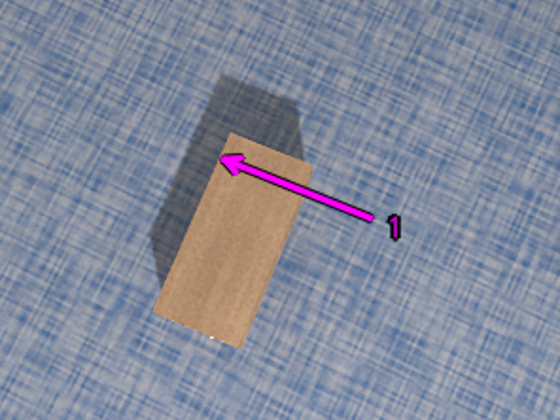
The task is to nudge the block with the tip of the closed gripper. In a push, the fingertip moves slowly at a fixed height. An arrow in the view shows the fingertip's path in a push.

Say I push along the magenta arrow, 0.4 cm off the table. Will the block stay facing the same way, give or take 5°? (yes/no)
no
